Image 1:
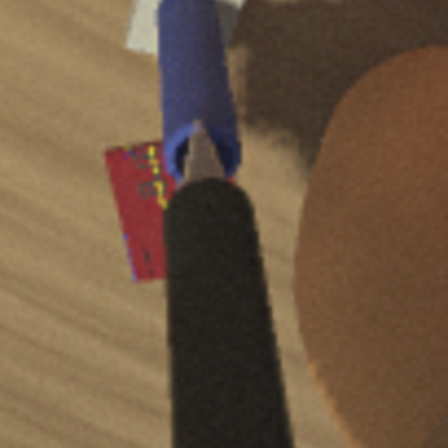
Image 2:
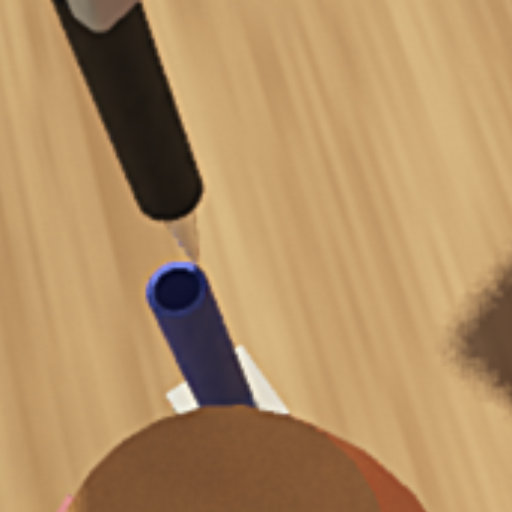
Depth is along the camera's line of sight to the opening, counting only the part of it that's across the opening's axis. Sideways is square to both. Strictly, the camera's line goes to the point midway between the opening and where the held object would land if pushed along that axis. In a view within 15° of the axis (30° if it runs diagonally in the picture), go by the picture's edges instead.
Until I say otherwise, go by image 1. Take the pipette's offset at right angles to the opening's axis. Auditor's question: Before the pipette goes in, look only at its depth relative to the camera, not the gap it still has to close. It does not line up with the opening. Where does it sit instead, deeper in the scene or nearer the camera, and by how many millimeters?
Nearer the camera, 6 mm
